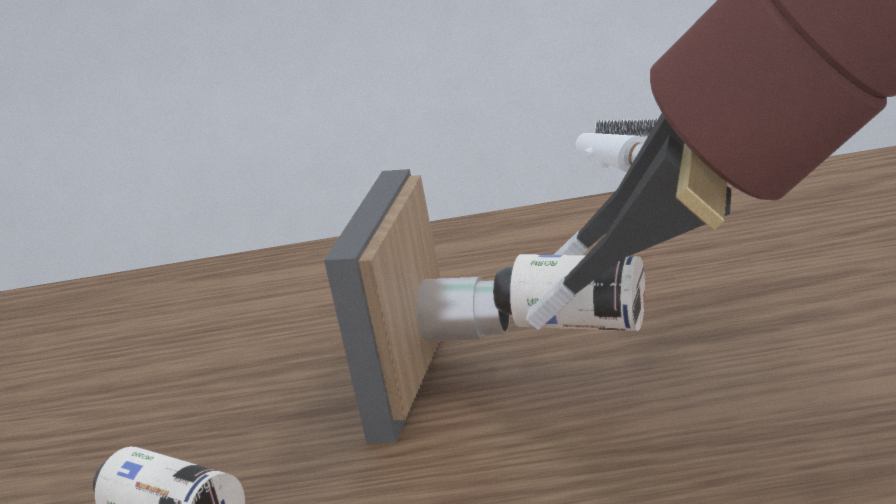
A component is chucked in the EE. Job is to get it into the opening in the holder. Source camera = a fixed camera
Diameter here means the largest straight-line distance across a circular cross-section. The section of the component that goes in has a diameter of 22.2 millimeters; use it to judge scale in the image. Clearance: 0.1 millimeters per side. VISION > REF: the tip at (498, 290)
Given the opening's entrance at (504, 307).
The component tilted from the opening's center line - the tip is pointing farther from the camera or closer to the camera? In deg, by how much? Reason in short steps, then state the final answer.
If it were straight, the component would be seen about 77° from end-on
It's seen about 74° from end-on
Its back end leans 77 - 74 = 3° closer to the camera, so its tip points farther from the camera
=> farther, 3 degrees
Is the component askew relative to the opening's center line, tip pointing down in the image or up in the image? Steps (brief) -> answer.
Tip at (498, 290)
50 mm back along its center line: (607, 292)
If it were straight, that would be at (608, 285)
The difference has a component of 7.4 px down in the image
At about 2.26 px/mm, that's 7.4 / 2.26 = 3.3 mm
Its back end leans asin(3.3 / 50) = 4° that way, so its tip points up in the image
=> up
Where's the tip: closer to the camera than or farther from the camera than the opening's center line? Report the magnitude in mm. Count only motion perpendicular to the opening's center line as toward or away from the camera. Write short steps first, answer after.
Tip at (498, 290), opening at (504, 307)
Gap along the axis ≈ 0.9 mm
Pushed straight in, it lands at (496, 290)
Its miss has a component of 6.5 px closer to the camera
Scale that way ≈ 0.5 px/mm
Offset = 6.5 / 0.5 = 13.0 mm
=> closer, 13.0 mm
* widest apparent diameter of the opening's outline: 48 px
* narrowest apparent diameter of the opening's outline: 11 px
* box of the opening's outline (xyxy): [498, 283, 509, 331]
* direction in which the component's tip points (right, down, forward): [-0.95, -0.02, 0.32]
